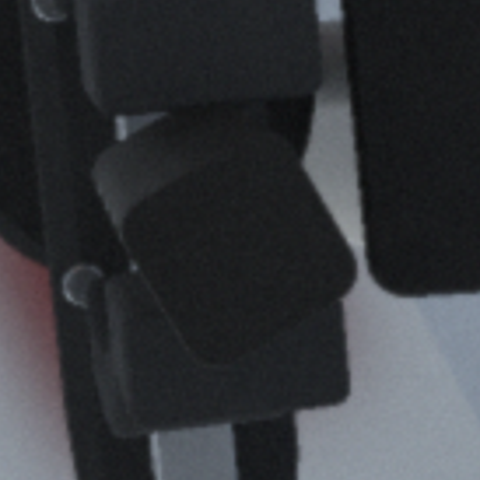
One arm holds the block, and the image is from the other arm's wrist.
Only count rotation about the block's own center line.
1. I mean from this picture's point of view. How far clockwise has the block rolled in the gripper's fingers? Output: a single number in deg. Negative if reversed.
-25
